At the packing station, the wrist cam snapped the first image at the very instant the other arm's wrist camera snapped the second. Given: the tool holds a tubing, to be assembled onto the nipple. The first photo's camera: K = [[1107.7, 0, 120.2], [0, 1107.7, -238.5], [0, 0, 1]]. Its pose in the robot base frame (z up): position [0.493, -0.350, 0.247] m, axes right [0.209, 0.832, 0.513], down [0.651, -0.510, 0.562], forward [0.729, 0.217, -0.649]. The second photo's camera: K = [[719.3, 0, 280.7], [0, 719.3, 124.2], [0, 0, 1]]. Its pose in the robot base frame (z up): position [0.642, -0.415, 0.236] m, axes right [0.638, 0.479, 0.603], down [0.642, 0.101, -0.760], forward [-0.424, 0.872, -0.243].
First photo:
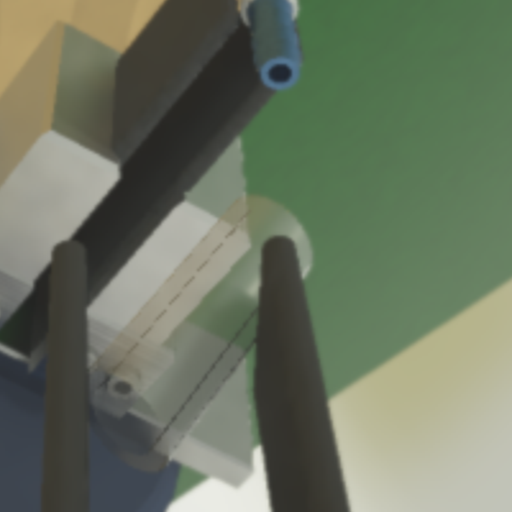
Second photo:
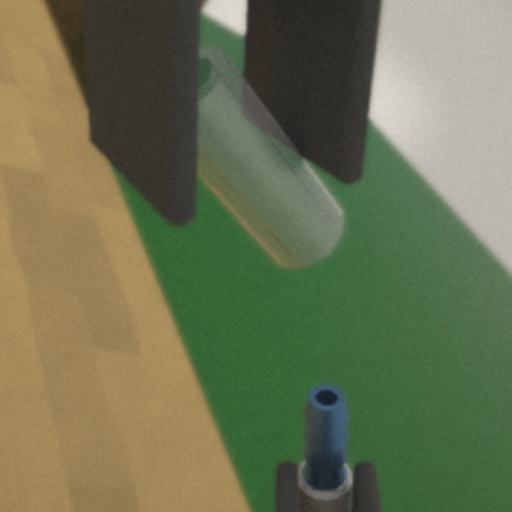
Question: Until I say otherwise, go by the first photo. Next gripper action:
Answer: Swing the tubing's tail end 34° right and 7° away from the camera, pivoting on its leading end. Shift the tubing 3.9 mm right. Then push it straight on.

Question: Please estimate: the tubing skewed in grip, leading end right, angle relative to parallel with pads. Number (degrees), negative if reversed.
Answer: 38
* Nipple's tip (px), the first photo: (280, 73)
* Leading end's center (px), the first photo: (270, 235)
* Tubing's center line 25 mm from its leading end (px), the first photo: (134, 407)
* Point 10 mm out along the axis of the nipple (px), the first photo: (288, 125)
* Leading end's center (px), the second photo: (307, 234)
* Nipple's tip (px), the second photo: (326, 397)
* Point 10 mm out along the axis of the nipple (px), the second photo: (328, 337)
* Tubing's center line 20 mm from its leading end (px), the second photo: (219, 126)
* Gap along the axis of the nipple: 27.0 mm
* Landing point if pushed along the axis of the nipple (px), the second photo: (305, 410)
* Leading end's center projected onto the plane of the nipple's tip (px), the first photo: (250, 75)

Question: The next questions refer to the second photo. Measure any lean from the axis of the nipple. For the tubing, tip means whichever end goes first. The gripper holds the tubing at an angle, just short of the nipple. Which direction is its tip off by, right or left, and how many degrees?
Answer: Right, 28 degrees

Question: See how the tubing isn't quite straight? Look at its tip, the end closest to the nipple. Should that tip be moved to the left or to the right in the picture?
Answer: Left

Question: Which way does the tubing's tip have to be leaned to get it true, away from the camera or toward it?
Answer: Toward

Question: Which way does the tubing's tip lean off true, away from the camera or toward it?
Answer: Away
